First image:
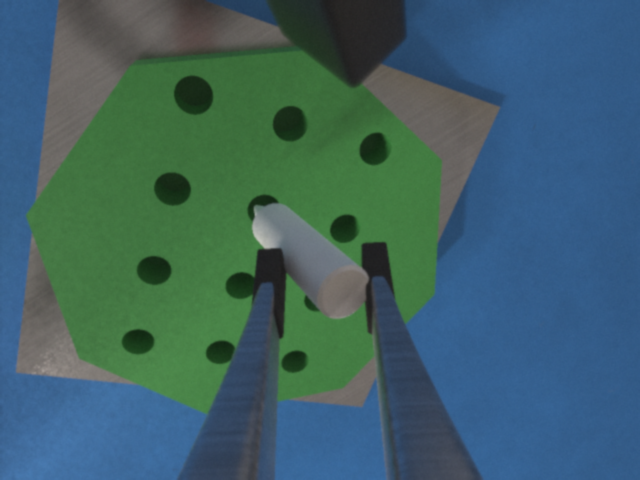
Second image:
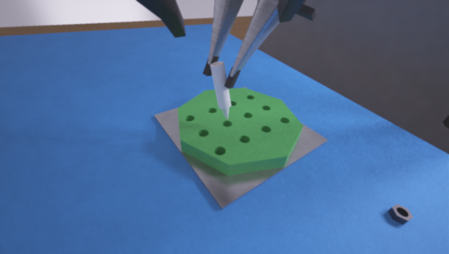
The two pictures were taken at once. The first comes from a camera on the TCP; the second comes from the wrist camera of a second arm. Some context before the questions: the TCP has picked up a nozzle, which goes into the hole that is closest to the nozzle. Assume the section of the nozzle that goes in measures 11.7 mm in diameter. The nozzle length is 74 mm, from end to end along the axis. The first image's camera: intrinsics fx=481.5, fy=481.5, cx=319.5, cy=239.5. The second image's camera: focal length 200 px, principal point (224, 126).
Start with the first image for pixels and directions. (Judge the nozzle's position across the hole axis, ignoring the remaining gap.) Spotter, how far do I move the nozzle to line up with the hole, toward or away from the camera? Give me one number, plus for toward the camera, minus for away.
-8.1 mm
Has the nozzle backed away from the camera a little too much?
No
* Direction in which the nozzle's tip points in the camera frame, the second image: [0.16, 0.84, 0.52]
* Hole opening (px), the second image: (227, 123)
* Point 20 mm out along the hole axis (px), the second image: (227, 111)
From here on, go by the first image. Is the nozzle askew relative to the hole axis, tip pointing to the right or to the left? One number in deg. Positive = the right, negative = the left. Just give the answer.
-14
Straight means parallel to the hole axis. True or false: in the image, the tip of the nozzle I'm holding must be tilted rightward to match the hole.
True
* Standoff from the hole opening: 14.6 mm
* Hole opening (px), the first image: (264, 210)
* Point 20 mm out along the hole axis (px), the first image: (269, 229)
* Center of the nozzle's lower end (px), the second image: (227, 118)
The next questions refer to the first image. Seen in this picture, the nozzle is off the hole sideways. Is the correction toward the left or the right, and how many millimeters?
Toward the right, 2.8 mm
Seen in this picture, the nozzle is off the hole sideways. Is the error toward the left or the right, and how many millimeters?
Toward the left, 2.8 mm
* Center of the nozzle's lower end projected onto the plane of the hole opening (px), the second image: (226, 127)
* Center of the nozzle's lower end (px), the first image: (256, 207)
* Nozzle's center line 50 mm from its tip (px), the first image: (309, 258)
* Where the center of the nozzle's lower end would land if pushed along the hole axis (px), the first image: (253, 195)
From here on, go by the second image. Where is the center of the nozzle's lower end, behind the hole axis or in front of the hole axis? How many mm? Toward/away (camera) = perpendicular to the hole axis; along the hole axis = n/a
In front, 8.5 mm
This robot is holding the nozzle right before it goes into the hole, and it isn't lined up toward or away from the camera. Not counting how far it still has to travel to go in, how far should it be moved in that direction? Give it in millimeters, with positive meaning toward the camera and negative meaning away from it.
-8.5 mm
